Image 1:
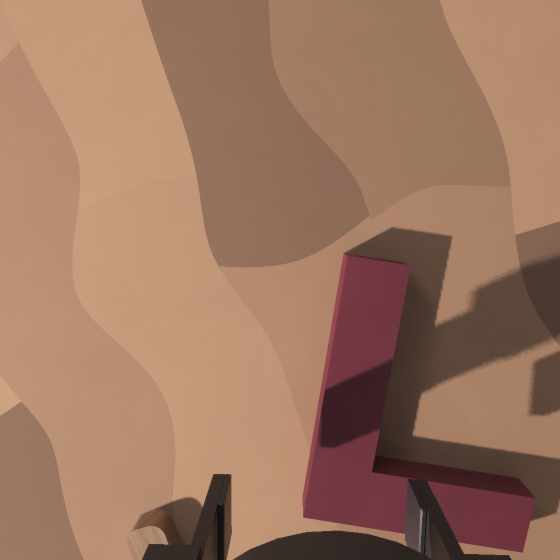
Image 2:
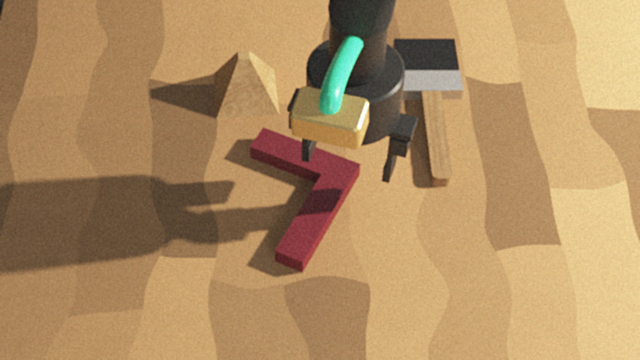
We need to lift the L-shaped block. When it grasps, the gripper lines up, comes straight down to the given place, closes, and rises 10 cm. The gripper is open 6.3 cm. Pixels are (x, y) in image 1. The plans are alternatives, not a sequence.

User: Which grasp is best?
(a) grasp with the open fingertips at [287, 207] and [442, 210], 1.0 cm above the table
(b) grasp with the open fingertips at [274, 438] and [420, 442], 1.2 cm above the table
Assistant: (b)

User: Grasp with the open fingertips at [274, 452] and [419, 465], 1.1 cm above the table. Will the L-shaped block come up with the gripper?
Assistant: No
